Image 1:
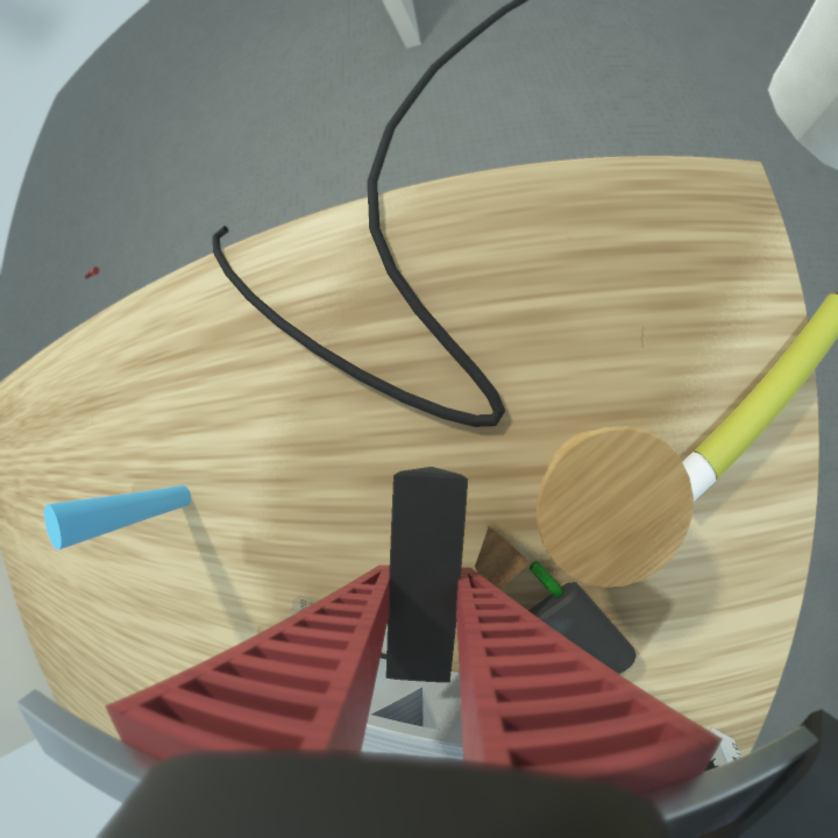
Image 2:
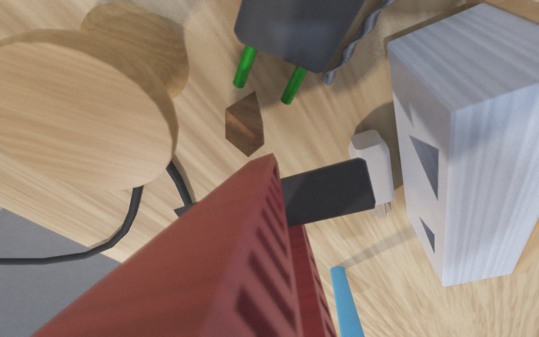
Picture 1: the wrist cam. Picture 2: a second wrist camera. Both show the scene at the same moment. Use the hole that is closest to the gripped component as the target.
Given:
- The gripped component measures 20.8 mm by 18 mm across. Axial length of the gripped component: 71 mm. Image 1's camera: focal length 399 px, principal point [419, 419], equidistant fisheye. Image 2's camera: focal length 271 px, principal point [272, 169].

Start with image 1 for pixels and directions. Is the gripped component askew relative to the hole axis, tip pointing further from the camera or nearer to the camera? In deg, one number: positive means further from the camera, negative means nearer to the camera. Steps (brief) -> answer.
Tip at [418, 672]
50 mm back along its center line: [427, 538]
If it were straight, that would be at [421, 540]
The difference has a component of 2.2 px further from the camera
At about 1.12 px/mm, that's 2.2 / 1.12 = 2.0 mm
Its tail end leans asin(2.0 / 50) = 2° that way, so its tip points nearer to the camera
So: -2
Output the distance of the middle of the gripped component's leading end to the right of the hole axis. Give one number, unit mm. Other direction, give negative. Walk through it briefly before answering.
Tip at [418, 672], hole at [411, 710]
Gap along the axis ≈ 18.8 mm
Pushed straight in, it lands at [417, 710]
Its miss has a component of 6.6 px to the right
Scale that way ≈ 2.79 px/mm
Offset = 6.6 / 2.79 = 2.4 mm
So: 2.4
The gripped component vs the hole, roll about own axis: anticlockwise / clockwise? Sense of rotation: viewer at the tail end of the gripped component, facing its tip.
Anticlockwise
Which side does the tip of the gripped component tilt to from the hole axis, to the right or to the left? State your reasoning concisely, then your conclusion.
Tip at [418, 672]
50 mm back along its center line: [427, 538]
If it were straight, that would be at [421, 540]
The difference has a component of 5.7 px to the right
At about 3.38 px/mm, that's 5.7 / 3.38 = 1.7 mm
Its tail end leans asin(1.7 / 50) = 2° that way, so its tip points to the left
So: Left
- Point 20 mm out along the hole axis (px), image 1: [411, 670]
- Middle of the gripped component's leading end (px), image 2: [367, 173]
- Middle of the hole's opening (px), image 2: [427, 161]
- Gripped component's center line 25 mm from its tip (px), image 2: [297, 191]
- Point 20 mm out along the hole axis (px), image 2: [365, 180]
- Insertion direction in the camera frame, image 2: [0.92, -0.31, -0.24]
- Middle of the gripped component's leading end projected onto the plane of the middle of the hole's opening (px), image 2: [426, 155]
